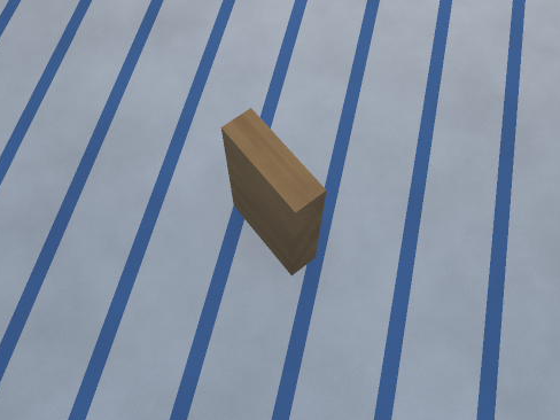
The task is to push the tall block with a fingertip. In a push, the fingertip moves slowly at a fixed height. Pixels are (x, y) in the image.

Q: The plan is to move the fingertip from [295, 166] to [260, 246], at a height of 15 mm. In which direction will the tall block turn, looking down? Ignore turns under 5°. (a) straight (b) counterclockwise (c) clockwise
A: b
